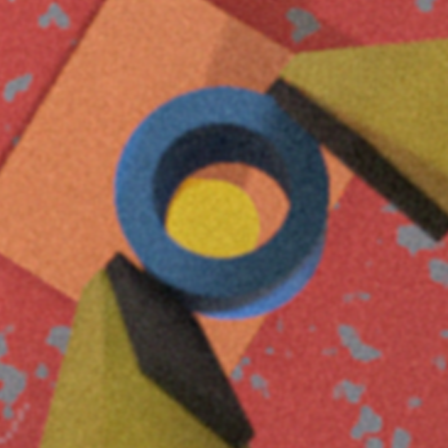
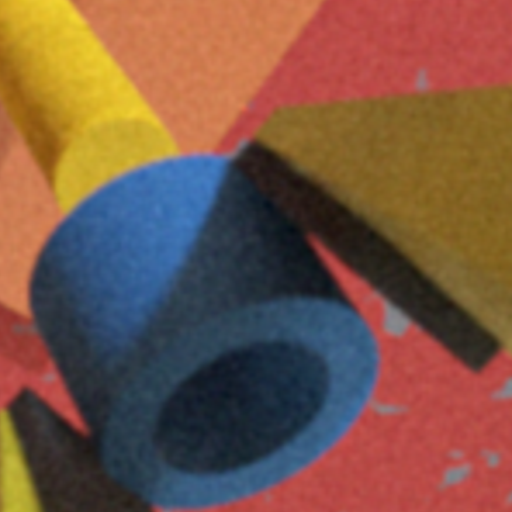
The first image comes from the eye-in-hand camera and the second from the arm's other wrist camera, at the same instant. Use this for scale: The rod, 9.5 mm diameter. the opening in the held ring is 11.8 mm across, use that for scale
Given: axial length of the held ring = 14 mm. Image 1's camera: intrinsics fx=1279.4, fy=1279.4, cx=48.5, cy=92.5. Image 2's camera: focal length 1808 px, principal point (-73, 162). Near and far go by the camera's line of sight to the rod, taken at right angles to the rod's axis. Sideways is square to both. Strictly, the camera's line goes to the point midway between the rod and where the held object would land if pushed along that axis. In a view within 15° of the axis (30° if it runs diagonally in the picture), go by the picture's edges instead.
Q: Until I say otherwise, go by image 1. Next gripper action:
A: Tilt the held ring's back end 7 degrees right and 15 degrees toward the bottom of the picture, pivoting on its leading end. Then push it straight on.
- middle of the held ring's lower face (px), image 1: (228, 223)
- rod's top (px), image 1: (213, 225)
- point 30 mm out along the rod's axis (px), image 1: (239, 242)
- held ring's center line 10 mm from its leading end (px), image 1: (222, 198)
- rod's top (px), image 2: (118, 177)
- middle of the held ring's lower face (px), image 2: (155, 259)
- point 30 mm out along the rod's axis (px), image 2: (263, 398)
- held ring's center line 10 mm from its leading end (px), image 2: (216, 365)
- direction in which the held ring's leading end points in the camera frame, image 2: [-0.29, -0.63, 0.72]
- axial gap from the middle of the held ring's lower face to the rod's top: 11.3 mm
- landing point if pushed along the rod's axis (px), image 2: (109, 186)
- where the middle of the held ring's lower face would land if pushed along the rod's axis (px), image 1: (219, 218)
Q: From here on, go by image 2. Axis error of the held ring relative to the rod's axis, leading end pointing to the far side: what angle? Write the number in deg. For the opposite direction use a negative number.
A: -16
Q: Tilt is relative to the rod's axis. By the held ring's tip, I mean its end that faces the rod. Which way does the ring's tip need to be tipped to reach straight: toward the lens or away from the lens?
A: Away from the lens, by 16°.
